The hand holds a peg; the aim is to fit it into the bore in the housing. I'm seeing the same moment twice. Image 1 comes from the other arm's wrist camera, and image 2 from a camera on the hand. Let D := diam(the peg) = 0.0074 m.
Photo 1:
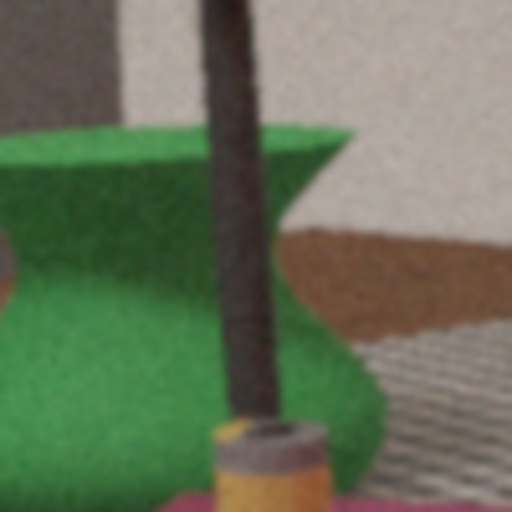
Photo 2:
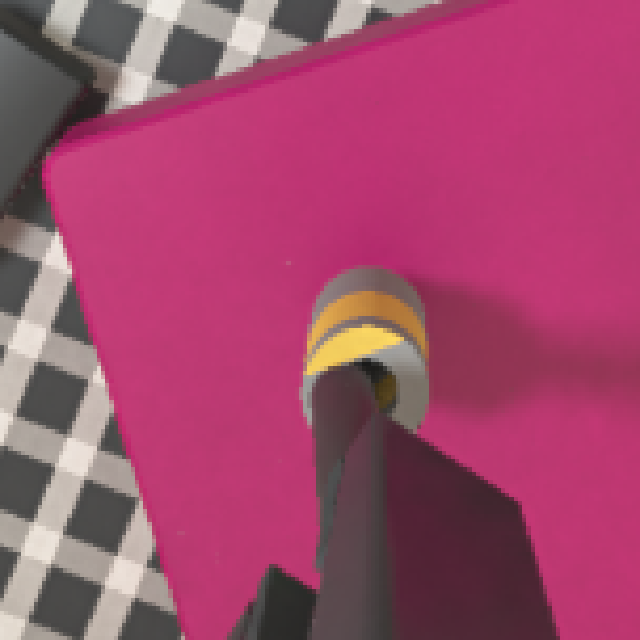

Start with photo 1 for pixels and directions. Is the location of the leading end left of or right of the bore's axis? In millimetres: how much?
2 mm left
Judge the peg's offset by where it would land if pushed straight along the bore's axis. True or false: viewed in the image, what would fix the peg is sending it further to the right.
True
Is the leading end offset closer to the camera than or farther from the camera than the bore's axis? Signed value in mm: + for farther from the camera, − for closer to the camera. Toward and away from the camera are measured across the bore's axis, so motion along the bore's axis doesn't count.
-2
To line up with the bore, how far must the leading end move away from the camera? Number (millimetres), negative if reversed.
2
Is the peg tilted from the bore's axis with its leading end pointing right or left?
Right
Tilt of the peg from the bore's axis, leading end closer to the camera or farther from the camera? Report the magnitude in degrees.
5.6° closer
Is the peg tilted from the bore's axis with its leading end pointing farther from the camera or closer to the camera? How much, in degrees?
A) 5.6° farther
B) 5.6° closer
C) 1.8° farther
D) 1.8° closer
B
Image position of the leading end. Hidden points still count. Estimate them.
(255, 419)
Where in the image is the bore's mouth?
(271, 432)
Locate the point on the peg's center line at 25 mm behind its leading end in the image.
(241, 226)
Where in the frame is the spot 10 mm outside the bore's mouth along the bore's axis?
(267, 357)
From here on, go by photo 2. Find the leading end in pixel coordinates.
(342, 396)
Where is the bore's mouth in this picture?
(365, 392)
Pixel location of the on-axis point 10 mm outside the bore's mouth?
(364, 424)
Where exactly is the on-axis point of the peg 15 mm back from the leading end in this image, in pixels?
(347, 433)
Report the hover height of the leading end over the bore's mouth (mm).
2
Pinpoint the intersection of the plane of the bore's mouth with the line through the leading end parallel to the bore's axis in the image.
(342, 389)
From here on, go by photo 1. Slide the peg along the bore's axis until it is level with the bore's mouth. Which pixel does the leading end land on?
(256, 436)
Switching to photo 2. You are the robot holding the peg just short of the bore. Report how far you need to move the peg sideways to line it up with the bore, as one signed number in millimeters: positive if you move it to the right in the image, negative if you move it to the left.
+3 mm
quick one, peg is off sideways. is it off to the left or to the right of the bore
to the left
